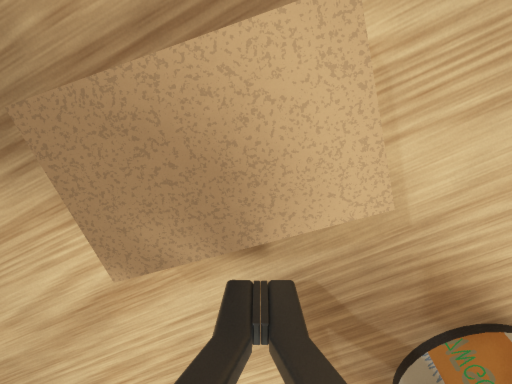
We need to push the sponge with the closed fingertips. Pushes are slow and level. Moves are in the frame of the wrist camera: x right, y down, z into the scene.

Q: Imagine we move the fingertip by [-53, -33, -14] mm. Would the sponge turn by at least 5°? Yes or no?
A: Yes

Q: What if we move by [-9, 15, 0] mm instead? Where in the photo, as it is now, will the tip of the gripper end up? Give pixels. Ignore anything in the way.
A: [236, 331]

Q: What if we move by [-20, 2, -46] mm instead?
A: [173, 366]

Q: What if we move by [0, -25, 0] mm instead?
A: [259, 220]
